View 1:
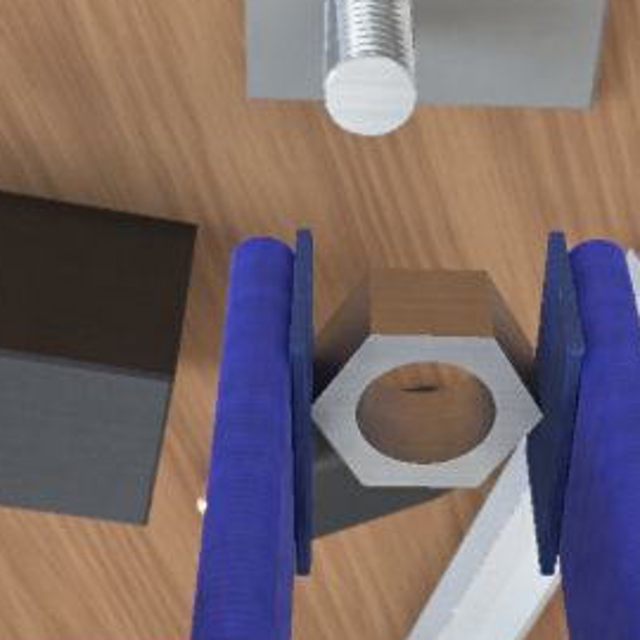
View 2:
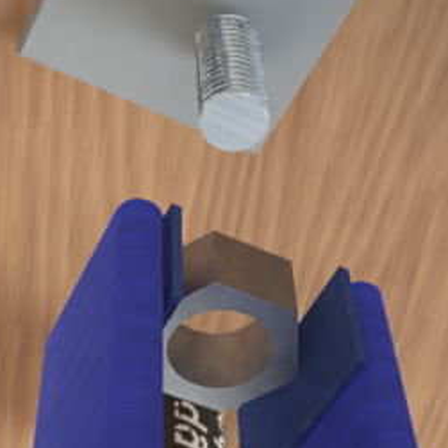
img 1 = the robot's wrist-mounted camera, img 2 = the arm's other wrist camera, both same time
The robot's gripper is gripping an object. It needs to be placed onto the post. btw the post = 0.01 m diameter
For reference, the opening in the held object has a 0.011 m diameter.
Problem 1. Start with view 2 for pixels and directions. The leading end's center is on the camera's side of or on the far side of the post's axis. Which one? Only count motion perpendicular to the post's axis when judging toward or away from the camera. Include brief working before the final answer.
View 2: leading end at [217, 296], post at [234, 122]
View 1: leading end at [422, 343], post at [370, 97]
Let g be the gap along the axis, d the offset away from view 2's camera, and s the offset to the right in view 2
s ≈ -3.4 mm
In view 2 it looks 18.4 mm out along the axis: 0.53 g + 0.85 d + 0.02 s = 18.4
In view 1 it looks 20.2 mm out along the axis: 0.52 g - 0.75 d + 0.41 s = 20.2
Solving: g = 38.4 mm, d = -2.2 mm
=> Camera's side

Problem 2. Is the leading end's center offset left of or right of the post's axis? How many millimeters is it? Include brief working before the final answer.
Leading end at [217, 296], post at [234, 122]
Gap along the axis ≈ 38.4 mm
Pushed straight on, it lands at [207, 110]
Its miss has a component of 25.2 px left
Scale that way ≈ 7.38 px/mm
Offset = 25.2 / 7.38 = 3.4 mm
=> Left, 3.4 mm
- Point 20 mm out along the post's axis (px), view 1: [371, 210]
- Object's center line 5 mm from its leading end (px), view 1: [424, 384]
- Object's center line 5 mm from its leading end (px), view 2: [218, 327]
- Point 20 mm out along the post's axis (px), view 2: [241, 210]
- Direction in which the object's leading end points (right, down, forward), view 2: [-0.02, -0.63, 0.78]
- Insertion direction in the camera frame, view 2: [-0.02, -0.63, 0.78]
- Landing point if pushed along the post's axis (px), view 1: [410, 100]
